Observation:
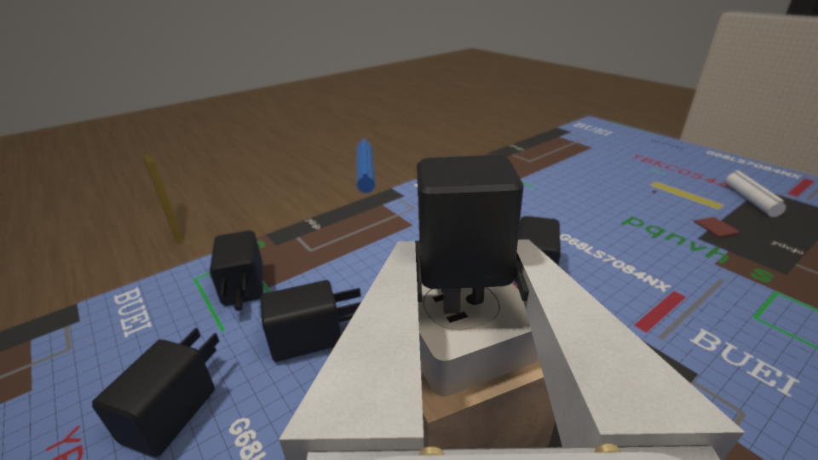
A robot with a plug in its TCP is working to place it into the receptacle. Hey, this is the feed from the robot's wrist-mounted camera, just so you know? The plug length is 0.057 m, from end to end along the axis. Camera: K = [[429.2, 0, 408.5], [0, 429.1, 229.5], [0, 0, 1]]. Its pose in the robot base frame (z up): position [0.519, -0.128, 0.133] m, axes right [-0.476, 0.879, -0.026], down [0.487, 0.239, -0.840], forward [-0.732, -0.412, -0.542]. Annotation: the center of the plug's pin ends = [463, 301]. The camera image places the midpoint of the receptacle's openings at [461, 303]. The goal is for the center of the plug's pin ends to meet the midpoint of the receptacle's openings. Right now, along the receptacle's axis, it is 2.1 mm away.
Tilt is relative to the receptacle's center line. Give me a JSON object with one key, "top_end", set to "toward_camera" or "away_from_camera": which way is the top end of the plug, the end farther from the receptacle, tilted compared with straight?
{"top_end": "away_from_camera"}

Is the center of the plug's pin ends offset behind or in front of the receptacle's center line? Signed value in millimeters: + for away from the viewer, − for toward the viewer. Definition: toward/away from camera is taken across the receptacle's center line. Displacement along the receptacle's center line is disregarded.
-1.2

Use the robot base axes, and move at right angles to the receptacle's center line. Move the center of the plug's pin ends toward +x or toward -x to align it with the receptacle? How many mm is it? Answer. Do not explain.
-x, 0.8 mm

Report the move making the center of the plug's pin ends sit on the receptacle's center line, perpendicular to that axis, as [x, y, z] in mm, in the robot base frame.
[-0.8, -1.2, 0.0]

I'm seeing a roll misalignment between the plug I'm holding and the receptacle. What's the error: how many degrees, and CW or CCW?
22° CW

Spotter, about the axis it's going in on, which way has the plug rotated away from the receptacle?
Clockwise

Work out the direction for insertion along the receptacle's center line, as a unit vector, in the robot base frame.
[0.00, 0.00, -1.00]

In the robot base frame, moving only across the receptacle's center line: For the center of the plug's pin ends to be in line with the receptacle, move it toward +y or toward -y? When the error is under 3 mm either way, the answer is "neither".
neither

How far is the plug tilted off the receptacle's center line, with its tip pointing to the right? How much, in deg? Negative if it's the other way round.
1

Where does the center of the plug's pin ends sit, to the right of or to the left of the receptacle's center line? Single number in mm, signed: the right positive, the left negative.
0.8

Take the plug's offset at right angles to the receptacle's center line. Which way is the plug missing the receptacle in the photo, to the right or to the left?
It's missing it to the right.
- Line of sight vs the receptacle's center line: 48 degrees
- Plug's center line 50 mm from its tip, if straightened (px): [469, 190]
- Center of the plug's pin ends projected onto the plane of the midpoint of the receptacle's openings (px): [462, 305]
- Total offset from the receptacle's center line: 1.4 mm
